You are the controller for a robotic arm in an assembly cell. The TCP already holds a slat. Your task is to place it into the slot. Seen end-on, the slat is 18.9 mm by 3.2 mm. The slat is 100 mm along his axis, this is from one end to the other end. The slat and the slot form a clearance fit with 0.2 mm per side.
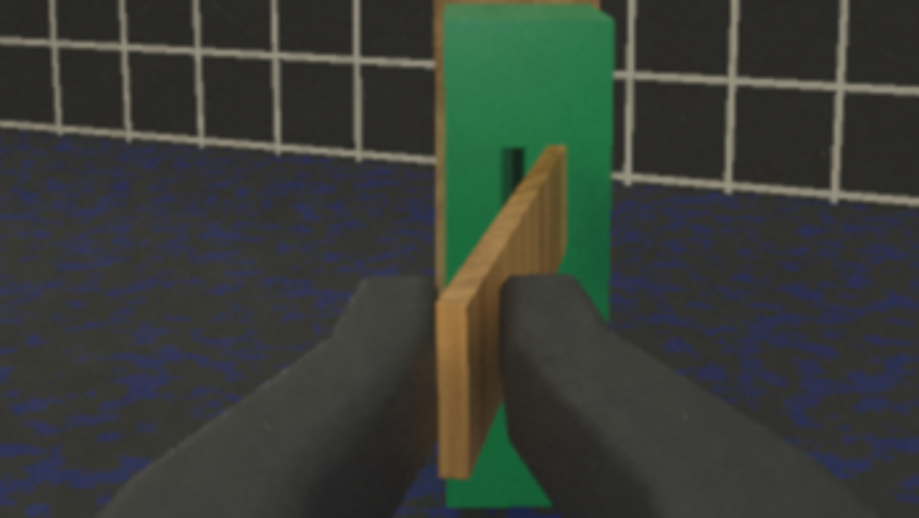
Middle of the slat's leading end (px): (557, 198)
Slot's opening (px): (513, 201)
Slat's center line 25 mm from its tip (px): (540, 229)
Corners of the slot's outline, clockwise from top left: (503, 149), (523, 149), (523, 253), (503, 253)
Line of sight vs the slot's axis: 13 degrees
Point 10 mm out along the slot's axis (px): (516, 213)
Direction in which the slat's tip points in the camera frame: [0.13, -0.18, 0.98]
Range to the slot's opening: 23.9 cm
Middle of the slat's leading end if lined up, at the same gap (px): (515, 209)
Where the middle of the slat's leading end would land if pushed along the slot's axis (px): (554, 190)
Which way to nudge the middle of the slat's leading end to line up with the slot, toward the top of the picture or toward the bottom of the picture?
Down
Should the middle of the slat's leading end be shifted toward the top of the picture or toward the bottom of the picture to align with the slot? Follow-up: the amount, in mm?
2.0 mm down
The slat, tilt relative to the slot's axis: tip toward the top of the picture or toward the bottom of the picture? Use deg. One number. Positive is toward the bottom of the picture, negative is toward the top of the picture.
1
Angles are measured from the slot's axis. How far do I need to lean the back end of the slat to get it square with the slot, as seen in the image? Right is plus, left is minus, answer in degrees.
11°
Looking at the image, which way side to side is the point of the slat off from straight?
Right
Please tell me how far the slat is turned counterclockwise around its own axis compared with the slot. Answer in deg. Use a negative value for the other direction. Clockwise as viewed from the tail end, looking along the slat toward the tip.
0
